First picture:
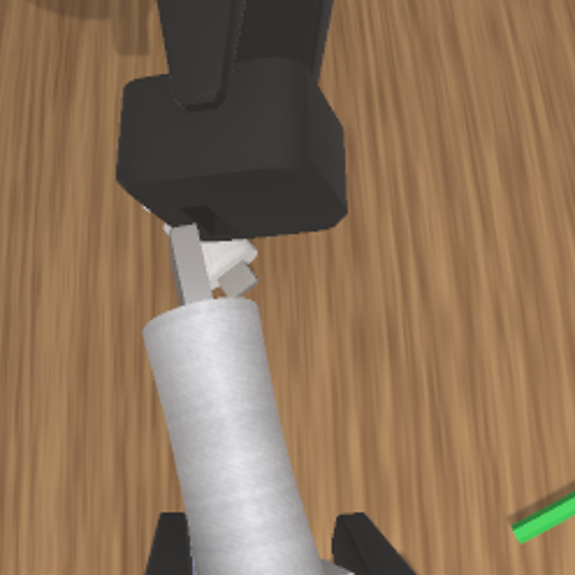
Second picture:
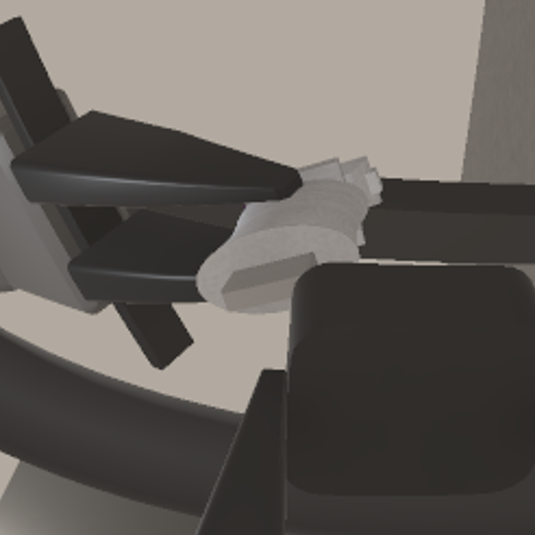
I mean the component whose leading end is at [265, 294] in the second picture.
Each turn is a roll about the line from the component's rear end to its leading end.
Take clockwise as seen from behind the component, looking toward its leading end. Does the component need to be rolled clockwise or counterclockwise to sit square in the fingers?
clockwise
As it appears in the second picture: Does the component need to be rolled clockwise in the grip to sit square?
no
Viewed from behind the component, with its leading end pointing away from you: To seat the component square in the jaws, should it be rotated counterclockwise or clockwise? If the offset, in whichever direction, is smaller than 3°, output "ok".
clockwise
